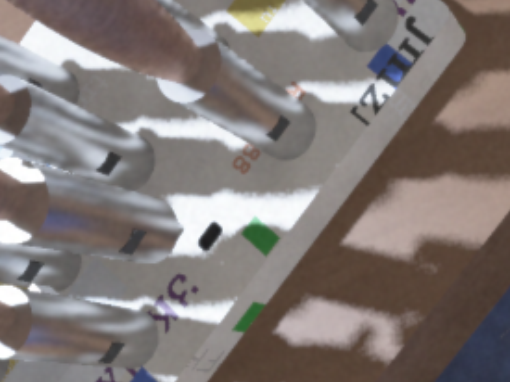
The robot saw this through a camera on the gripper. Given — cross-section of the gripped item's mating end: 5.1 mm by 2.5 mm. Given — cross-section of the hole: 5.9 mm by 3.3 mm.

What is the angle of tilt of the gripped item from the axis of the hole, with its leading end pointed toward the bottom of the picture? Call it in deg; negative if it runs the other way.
-4
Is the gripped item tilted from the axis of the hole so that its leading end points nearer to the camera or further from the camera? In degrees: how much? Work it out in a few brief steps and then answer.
Leading end at (173, 235)
20 mm back along its center line: (76, 214)
If it were straight, that would be at (68, 201)
The difference has a component of 10.5 px nearer to the camera
At about 5.51 px/mm, that's 10.5 / 5.51 = 1.9 mm
Its back end leans asin(1.9 / 20) = 5° that way, so its leading end points further from the camera
Answer: 5° further
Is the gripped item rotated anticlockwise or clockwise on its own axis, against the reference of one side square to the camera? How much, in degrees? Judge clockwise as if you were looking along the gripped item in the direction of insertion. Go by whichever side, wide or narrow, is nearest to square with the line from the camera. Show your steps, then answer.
Across its leading end, its midline runs from (165, 247) to (181, 223)
Square to the camera, that would run from (170, 249) to (175, 220)
So it's rolled about 25° clockwise
Answer: 25° clockwise
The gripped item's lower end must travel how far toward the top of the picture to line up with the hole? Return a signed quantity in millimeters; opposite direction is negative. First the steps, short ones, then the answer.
Leading end at (173, 235), hole at (209, 236)
Gap along the axis ≈ 7.2 mm
Pushed straight in, it lands at (203, 245)
Its miss has a component of 10.3 px toward the bottom of the picture
Scale that way ≈ 5.37 px/mm
Offset = 10.3 / 5.37 = 1.9 mm
Answer: 1.9
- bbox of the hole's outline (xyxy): [197, 221, 222, 251]
